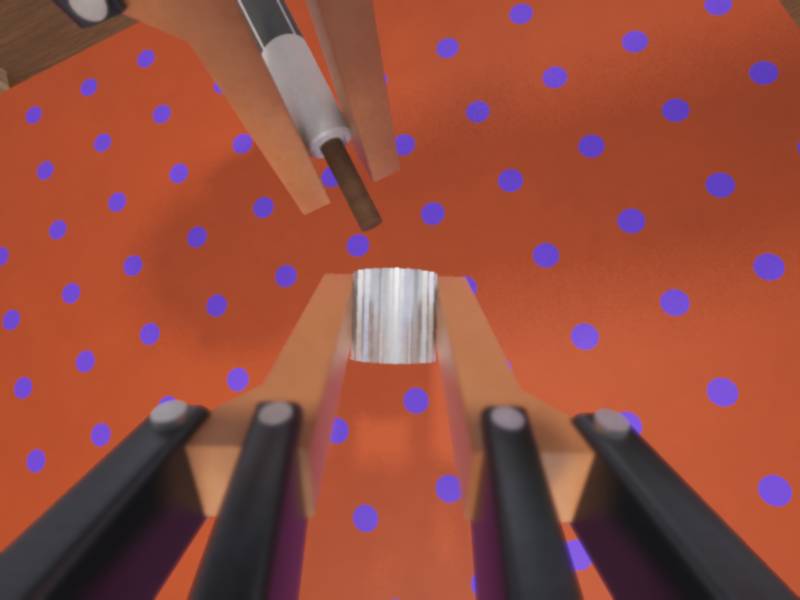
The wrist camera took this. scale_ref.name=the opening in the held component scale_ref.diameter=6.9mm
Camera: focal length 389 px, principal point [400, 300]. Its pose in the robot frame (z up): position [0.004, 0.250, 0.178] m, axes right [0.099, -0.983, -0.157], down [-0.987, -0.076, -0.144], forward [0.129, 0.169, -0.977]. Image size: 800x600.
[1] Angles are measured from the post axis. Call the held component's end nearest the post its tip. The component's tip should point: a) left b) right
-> a
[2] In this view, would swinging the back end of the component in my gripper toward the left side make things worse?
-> Yes
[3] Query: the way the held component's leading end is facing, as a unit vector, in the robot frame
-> [1.00, 0.06, 0.08]
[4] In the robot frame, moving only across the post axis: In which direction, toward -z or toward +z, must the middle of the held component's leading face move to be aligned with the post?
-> +z
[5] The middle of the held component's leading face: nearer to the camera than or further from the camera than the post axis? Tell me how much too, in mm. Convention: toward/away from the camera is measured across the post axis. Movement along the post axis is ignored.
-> Further, 2 mm
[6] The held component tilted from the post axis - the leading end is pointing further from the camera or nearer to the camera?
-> Further
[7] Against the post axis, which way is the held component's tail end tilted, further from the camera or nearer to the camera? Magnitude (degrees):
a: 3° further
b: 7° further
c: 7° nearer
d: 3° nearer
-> d
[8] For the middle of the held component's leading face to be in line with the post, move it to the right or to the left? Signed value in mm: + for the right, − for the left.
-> 0
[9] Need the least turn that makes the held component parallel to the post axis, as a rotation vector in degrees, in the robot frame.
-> [-2, -6, 28]
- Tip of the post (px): [372, 225]
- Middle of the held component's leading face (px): [395, 274]
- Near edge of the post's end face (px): [370, 223]
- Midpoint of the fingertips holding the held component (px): [394, 298]
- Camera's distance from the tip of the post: 11.1 cm
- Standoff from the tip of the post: 15 mm
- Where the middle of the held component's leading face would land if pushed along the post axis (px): [371, 227]
